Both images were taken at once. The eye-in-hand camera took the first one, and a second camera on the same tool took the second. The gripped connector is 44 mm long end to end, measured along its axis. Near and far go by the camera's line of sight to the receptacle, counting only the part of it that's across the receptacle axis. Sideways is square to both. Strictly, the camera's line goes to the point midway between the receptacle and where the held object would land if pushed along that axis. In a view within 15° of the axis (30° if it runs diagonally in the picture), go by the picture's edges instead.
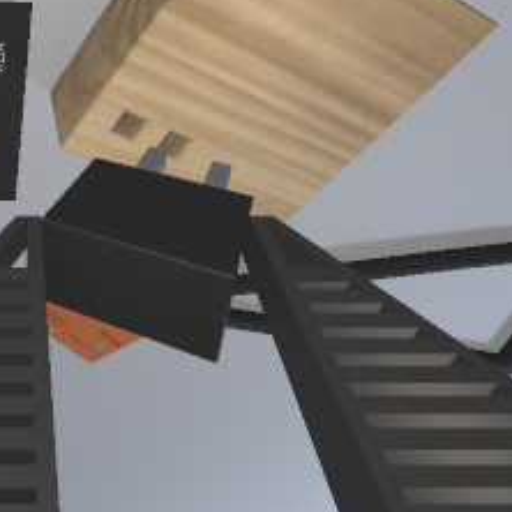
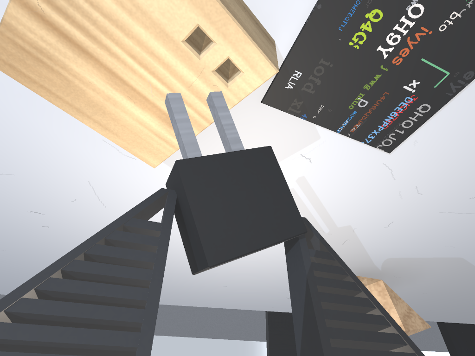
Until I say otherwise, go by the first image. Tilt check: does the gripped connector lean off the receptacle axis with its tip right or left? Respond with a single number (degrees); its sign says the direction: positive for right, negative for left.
19
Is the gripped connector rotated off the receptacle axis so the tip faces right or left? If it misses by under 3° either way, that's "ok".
right
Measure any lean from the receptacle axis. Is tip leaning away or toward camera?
away
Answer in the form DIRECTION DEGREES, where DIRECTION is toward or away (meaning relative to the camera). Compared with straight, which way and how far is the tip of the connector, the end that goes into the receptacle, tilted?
away 27
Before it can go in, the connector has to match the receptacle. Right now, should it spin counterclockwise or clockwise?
clockwise
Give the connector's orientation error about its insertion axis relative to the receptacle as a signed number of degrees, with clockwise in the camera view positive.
-28°
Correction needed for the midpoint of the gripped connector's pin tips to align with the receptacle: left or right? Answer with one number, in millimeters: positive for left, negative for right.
4.7
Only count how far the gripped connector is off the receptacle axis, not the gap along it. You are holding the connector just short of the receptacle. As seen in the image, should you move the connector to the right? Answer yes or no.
No
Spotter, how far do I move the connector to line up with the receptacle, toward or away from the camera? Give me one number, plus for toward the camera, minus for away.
-3.3 mm
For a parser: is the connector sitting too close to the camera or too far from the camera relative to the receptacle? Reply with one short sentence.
It is too close to the camera.
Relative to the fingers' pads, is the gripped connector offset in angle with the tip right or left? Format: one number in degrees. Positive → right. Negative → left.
26
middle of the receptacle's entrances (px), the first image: [151, 137]
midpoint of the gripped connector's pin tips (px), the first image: [188, 164]
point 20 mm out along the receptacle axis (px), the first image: [176, 202]
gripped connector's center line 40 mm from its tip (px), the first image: [133, 273]
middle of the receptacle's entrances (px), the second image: [214, 58]
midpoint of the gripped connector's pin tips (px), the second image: [193, 96]
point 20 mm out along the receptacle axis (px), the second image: [206, 94]
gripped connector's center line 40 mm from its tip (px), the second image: [244, 237]
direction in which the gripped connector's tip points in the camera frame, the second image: [-0.34, -0.90, 0.27]
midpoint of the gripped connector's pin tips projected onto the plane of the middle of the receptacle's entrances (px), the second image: [200, 70]
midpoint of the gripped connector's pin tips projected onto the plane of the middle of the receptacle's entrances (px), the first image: [167, 118]
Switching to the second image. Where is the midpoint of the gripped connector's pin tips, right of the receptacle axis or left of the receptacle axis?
left
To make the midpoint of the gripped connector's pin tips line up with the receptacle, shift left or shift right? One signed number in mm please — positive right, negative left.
3.1
